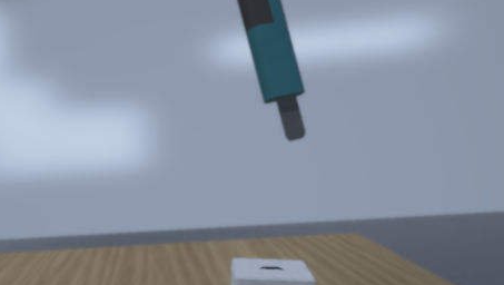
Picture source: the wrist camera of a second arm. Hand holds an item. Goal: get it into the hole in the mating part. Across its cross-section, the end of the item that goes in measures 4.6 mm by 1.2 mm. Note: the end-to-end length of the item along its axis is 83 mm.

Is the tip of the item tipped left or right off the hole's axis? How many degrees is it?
18 degrees right

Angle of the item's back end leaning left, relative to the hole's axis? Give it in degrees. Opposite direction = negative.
18

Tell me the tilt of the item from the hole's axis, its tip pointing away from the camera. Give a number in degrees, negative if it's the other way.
-8

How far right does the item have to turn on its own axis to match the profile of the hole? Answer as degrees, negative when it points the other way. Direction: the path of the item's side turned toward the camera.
-17

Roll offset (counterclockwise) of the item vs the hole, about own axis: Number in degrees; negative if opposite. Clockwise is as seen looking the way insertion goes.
17
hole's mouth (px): [271, 268]
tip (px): [295, 139]
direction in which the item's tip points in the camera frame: [0.25, 0.97, -0.01]
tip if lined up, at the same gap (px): [279, 139]
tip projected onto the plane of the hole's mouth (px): [286, 268]
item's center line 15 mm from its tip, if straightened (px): [300, 62]
